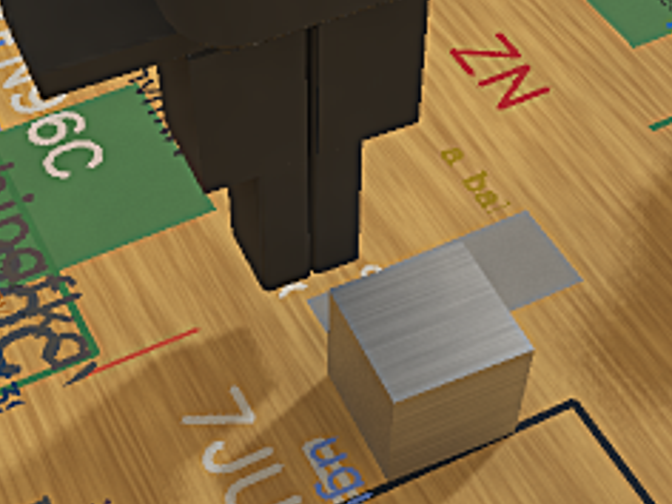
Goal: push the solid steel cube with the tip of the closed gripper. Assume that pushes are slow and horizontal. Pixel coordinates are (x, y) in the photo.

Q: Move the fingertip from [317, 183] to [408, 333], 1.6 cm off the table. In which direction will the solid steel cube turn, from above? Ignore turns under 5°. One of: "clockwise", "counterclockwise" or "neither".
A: neither
